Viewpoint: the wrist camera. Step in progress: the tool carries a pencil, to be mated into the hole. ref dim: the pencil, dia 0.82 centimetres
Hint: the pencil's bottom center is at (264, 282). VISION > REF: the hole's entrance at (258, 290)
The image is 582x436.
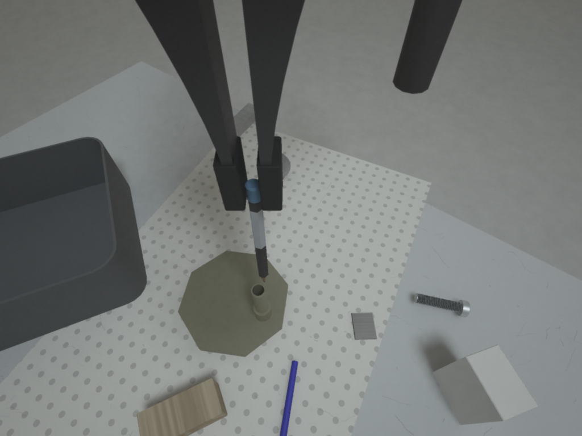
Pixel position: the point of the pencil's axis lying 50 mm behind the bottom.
(260, 251)
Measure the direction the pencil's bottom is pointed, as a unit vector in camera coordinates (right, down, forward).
[-0.02, 0.57, 0.82]
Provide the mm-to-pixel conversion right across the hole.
1.3
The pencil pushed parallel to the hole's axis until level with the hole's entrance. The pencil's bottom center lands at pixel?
(264, 282)
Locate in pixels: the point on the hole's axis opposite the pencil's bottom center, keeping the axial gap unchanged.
(258, 289)
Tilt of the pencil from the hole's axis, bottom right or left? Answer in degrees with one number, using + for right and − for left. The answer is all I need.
-1
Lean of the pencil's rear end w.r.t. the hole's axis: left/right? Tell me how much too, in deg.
Right, 1 degree
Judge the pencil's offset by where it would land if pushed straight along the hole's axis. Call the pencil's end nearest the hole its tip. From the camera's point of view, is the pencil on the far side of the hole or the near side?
The far side
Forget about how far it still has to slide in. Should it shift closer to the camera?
Yes
